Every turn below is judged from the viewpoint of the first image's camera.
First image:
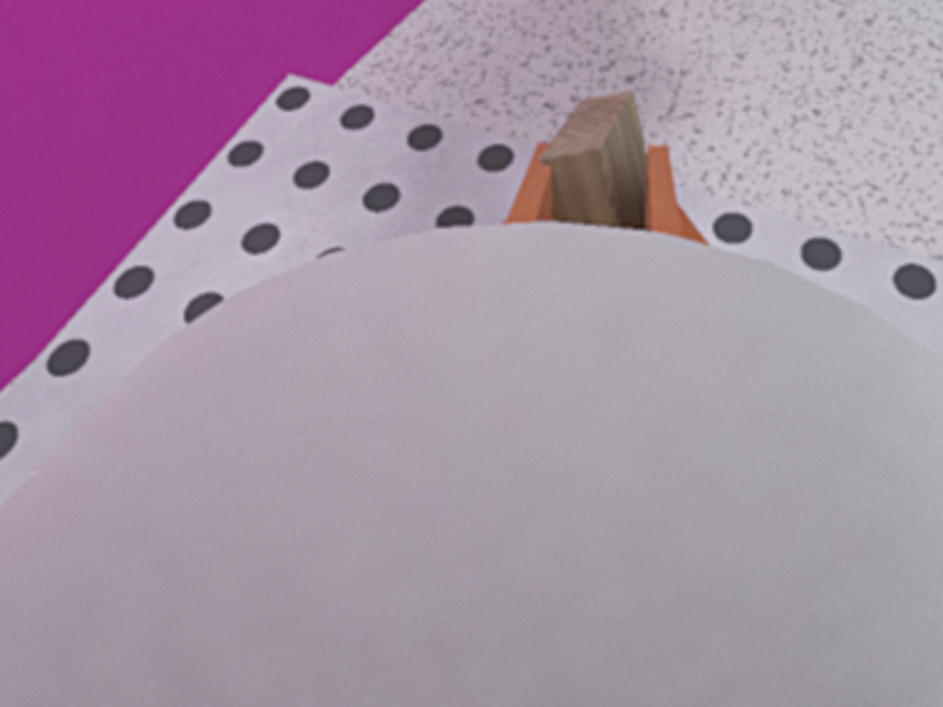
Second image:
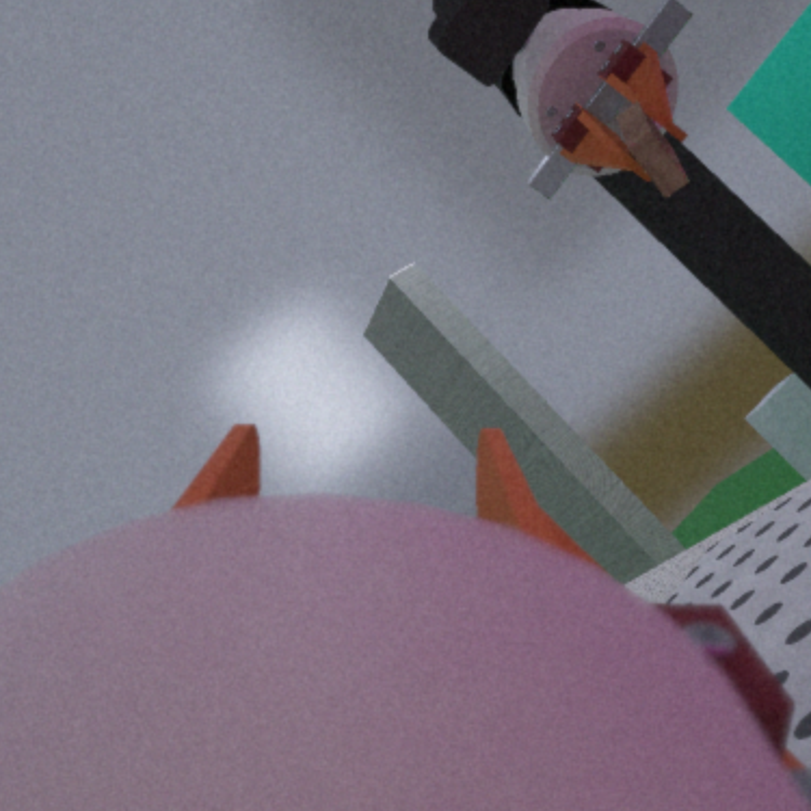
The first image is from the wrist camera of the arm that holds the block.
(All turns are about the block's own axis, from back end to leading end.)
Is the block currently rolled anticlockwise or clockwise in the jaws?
anticlockwise
